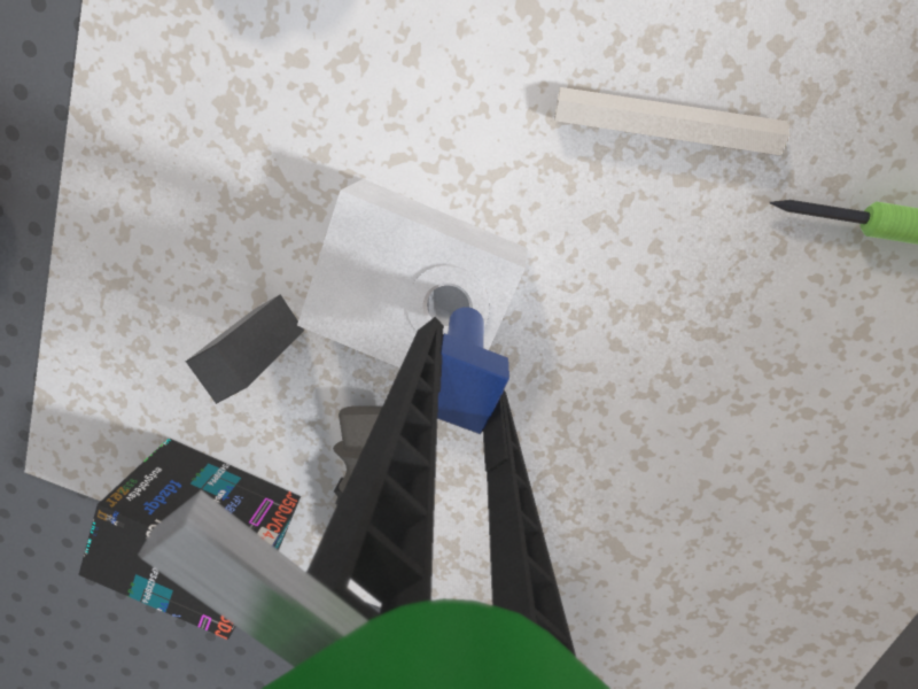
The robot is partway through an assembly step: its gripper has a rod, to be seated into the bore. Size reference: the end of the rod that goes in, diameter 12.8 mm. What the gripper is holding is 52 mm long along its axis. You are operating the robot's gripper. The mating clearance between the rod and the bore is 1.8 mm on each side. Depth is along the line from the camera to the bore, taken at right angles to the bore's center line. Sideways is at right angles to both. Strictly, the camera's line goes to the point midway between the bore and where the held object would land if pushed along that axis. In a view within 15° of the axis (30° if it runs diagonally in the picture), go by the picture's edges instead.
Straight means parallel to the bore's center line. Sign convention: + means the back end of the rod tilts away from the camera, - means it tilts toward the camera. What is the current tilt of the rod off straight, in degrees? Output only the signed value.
+4

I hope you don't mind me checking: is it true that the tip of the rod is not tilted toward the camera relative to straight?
No

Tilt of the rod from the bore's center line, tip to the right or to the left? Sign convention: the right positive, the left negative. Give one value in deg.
-6

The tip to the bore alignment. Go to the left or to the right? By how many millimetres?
9 mm left

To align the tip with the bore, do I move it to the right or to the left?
left

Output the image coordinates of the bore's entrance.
(447, 307)

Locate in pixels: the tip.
(466, 322)

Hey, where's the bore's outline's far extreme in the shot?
(440, 325)

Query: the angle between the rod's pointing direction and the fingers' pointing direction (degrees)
2

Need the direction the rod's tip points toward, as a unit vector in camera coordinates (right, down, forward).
[0.04, -0.45, 0.89]

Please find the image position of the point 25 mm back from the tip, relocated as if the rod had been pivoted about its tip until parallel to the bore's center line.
(458, 346)

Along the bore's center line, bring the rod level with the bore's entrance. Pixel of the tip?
(470, 312)
